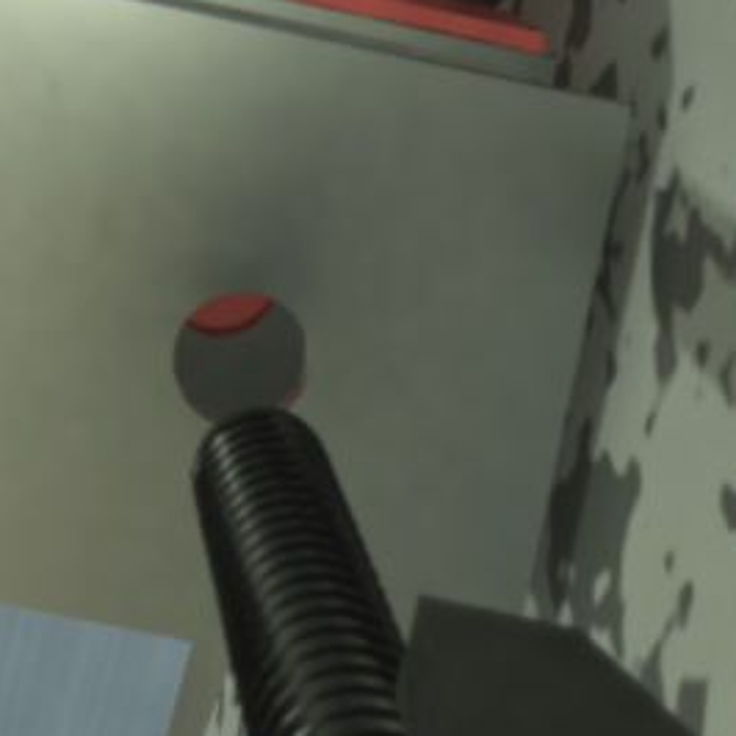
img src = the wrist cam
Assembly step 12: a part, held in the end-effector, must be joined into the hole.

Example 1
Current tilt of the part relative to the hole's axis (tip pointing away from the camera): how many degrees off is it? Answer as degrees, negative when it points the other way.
-1
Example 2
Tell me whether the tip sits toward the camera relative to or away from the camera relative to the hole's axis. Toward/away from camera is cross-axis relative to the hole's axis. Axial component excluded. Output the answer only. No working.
Away
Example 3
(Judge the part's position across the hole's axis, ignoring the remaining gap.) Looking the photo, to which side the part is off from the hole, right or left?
Left
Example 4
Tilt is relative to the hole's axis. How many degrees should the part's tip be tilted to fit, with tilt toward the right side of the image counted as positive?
2°
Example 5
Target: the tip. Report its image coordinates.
[259, 469]
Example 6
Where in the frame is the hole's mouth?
[241, 360]
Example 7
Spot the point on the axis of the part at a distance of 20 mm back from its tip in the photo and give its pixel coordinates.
[295, 585]
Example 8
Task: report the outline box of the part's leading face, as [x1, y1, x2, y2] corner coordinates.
[192, 403, 325, 536]
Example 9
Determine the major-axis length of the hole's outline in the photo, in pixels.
139
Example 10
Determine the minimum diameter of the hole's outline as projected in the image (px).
136
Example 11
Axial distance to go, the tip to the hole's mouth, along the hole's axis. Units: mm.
21 mm
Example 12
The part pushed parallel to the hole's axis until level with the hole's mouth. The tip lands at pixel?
[238, 381]
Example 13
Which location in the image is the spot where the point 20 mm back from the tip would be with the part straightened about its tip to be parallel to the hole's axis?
[286, 583]
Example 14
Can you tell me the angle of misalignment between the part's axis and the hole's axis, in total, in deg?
2
